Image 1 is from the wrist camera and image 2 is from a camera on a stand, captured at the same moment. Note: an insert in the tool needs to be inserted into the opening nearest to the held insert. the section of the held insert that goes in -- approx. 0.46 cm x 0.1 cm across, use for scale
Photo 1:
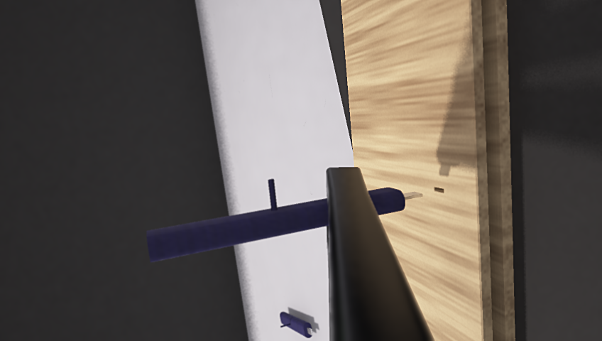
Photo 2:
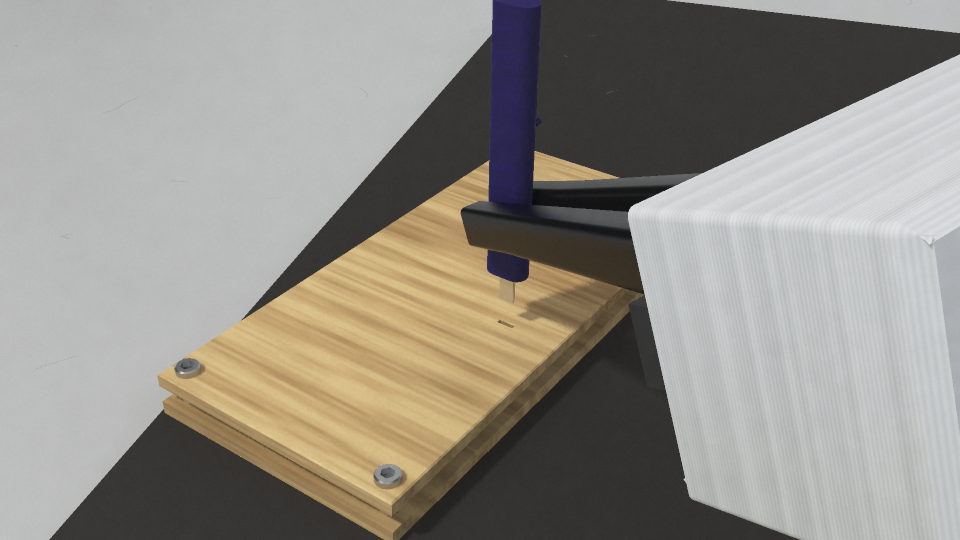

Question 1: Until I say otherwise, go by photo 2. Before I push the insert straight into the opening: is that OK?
Yes. It's lined up and straight, so guide it straight in.
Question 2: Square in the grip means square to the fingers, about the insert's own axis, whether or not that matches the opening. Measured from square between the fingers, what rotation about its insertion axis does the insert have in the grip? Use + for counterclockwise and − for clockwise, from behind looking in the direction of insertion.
17°
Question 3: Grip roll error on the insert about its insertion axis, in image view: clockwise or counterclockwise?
counterclockwise
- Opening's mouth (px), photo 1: x=438, y=189
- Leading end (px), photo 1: x=418, y=194
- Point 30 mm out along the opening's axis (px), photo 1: x=357, y=205
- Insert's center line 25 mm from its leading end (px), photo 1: x=349, y=207
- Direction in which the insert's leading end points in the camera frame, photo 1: [0.93, -0.14, 0.33]
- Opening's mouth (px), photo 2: x=505, y=323
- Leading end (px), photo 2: x=506, y=299
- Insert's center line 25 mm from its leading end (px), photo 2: x=509, y=220
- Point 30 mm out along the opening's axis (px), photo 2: x=509, y=229
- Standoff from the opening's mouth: 8.0 mm
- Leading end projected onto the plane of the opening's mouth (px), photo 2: x=505, y=323
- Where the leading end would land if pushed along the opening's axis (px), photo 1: x=438, y=190
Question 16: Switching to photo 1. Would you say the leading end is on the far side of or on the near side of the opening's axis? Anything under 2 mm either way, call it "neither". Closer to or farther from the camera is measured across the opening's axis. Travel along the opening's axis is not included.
neither
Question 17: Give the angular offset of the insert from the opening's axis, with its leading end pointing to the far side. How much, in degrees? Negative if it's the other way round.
0
